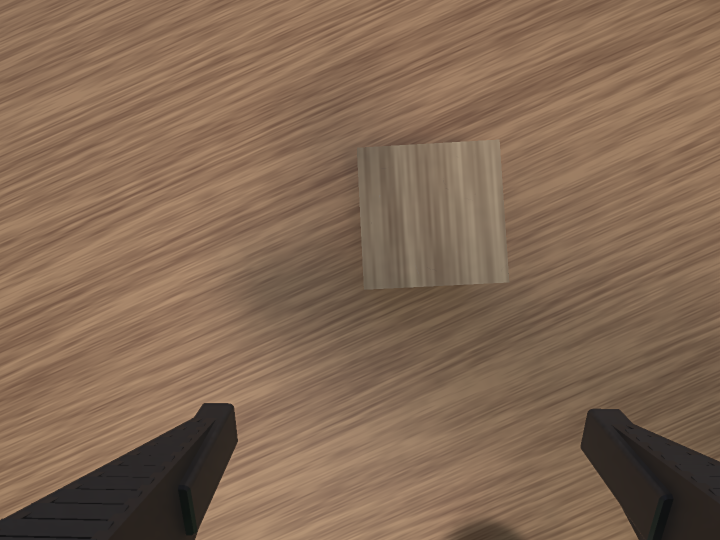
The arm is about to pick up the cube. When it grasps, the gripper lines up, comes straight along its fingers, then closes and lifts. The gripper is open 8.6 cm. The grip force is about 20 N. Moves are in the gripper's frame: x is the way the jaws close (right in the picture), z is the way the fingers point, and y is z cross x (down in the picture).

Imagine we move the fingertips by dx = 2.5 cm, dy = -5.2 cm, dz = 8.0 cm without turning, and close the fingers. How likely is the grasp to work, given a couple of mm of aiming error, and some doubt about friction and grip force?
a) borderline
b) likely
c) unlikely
b

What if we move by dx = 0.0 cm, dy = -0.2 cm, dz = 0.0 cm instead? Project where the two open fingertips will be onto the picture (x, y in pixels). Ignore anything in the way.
(235, 415) and (584, 420)

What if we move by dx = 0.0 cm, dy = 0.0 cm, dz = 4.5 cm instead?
(277, 339) and (517, 342)
